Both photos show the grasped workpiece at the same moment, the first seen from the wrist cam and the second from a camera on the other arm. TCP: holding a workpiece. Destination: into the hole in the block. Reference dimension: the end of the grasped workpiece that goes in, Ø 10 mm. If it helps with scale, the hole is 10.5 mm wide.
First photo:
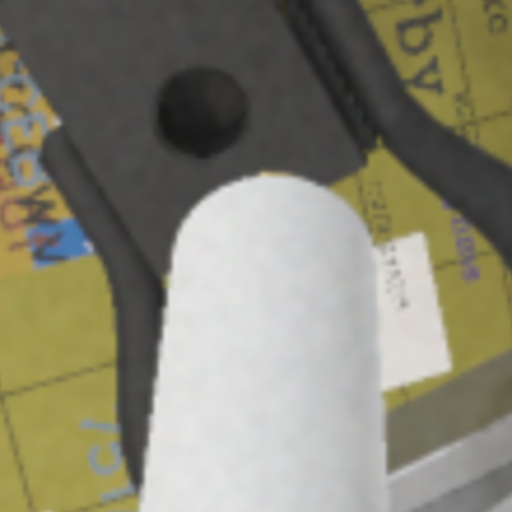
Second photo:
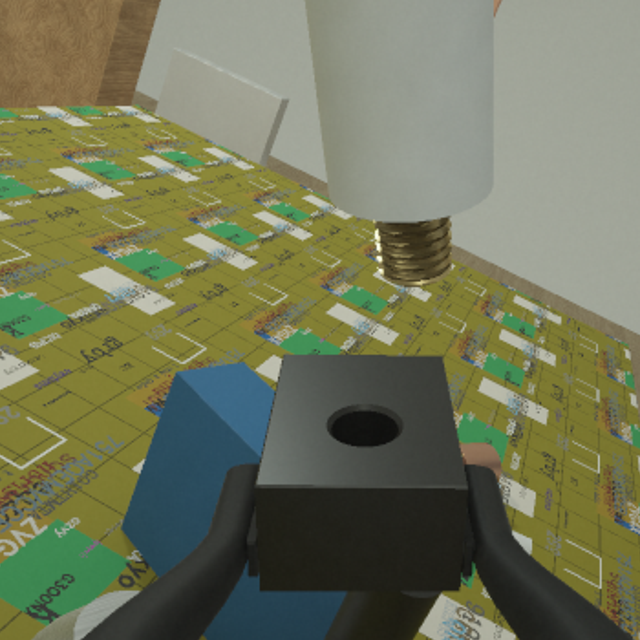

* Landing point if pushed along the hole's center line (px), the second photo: (408, 450)
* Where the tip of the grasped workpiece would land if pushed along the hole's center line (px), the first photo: (276, 138)
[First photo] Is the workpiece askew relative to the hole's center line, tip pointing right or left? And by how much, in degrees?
0°
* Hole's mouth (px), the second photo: (364, 424)
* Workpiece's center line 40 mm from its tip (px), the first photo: (268, 423)
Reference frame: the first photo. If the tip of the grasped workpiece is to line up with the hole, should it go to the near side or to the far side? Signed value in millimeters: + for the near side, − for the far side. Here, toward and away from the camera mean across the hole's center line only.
2
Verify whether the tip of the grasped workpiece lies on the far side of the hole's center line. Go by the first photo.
Yes
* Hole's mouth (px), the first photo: (201, 116)
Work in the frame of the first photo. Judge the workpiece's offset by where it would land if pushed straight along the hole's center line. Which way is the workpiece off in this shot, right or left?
It's off to the right.
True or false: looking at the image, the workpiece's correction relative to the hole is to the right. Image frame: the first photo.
False
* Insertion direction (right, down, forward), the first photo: [0.00, -0.40, 0.92]
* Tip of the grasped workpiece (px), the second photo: (415, 269)
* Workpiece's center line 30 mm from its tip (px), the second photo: (401, 36)
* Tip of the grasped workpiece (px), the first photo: (276, 212)
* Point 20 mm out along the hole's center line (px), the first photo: (194, 163)
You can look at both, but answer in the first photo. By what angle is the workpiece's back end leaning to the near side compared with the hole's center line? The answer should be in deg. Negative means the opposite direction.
-10
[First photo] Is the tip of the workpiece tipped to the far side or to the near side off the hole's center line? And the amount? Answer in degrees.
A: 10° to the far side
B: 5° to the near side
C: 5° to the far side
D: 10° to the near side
D
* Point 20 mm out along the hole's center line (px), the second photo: (366, 307)
